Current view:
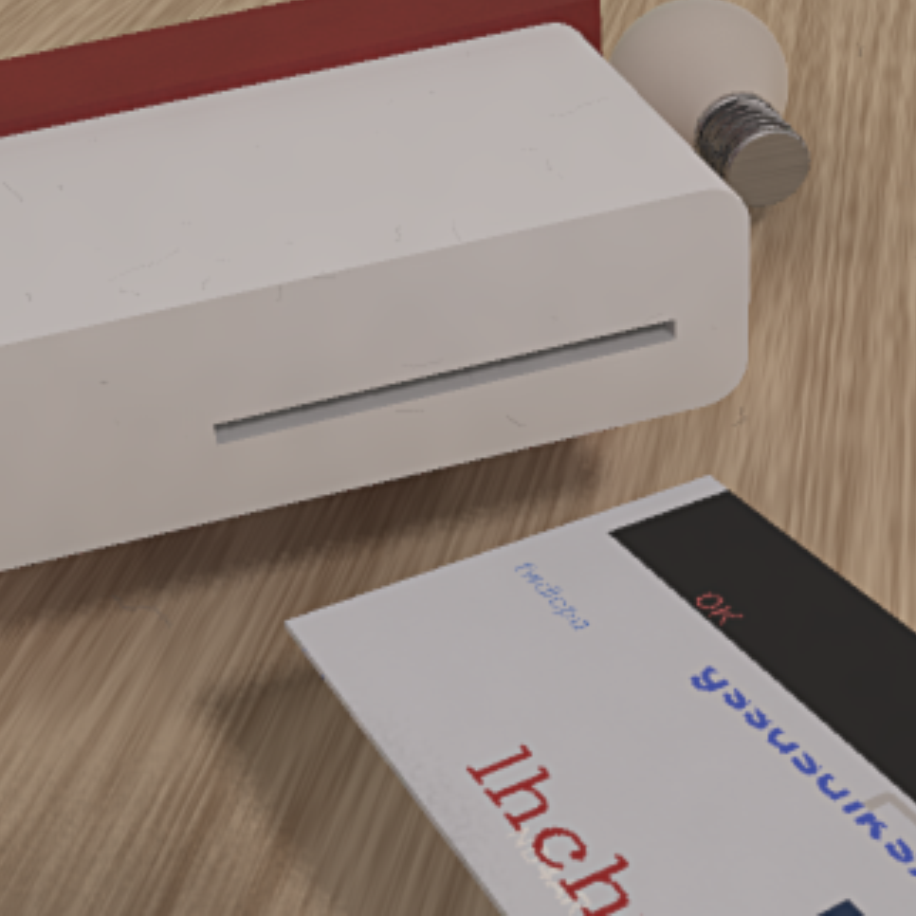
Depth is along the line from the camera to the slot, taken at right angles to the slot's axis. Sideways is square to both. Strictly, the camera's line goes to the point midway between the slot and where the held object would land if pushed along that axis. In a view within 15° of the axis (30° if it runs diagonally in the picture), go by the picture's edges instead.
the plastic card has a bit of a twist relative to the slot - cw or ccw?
cw
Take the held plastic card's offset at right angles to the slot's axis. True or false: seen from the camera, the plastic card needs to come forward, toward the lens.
True
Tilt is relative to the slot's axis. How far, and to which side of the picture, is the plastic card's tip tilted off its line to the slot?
16° to the left
